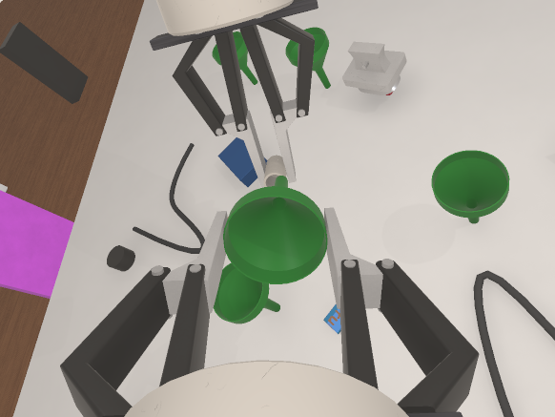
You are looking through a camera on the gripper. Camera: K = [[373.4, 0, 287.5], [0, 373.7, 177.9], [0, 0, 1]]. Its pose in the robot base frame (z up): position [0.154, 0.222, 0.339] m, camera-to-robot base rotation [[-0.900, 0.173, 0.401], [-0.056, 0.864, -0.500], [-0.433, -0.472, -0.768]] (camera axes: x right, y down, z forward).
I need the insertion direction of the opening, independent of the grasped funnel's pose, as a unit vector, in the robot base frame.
[0.29, -0.81, -0.51]
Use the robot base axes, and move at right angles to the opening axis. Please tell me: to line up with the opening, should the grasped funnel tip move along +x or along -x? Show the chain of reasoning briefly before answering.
Move right ≈ -4.4 mm, along [-0.87, 0.00, -0.49]
Move farther from the camera ≈ 1.9 mm, along [0.39, 0.59, -0.71]
x: -4.4 × -0.87 + 1.9 × 0.39 = 4.6 mm
Final answer: +x
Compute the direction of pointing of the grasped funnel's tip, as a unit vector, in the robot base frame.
[0.27, -0.80, -0.53]
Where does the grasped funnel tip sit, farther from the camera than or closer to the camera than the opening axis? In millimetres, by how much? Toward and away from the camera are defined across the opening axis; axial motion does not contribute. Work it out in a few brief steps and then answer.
Tip at [281, 181], opening at [274, 183]
Gap along the axis ≈ 0.2 mm
Pushed straight in, it lands at [281, 180]
Its miss has a component of 2.6 px closer to the camera
Scale that way ≈ 1.36 px/mm
Offset = 2.6 / 1.36 = 1.9 mm
Final answer: Closer, 1.9 mm
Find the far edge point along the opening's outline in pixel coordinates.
[274, 191]
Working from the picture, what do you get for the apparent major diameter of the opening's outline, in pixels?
18 px
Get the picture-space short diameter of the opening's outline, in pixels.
16 px
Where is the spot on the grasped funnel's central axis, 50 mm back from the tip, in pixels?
[277, 218]
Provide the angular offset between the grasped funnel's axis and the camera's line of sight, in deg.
24°
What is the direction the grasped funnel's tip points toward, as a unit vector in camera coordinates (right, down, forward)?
[0.03, -0.40, 0.92]
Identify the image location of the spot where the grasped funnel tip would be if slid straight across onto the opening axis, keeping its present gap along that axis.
[274, 183]
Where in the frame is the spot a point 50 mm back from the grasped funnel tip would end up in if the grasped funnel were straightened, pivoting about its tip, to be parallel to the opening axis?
[279, 219]
